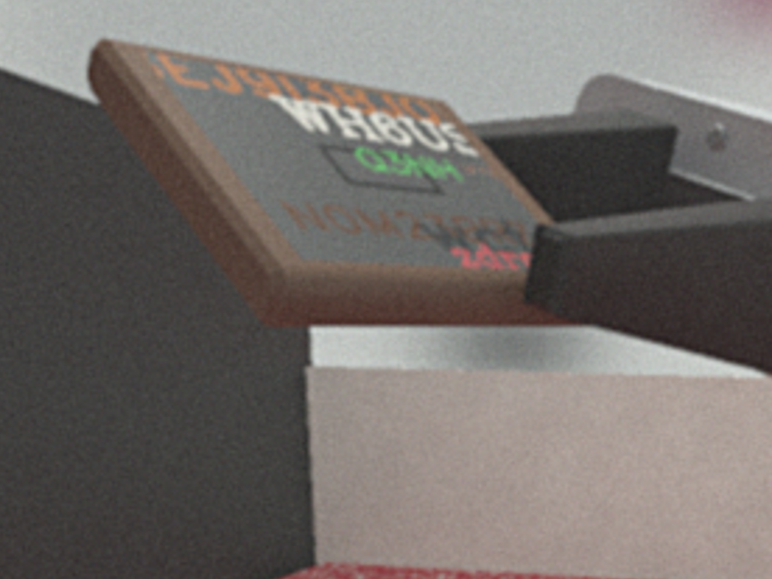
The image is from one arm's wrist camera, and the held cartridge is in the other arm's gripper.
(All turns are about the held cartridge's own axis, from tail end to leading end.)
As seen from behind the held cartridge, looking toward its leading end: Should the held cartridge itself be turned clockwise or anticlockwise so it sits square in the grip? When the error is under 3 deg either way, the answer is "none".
clockwise

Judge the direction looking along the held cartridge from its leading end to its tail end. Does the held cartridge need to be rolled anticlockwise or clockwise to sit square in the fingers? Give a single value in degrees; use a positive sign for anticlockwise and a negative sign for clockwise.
21

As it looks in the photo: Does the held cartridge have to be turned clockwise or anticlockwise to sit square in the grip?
anticlockwise
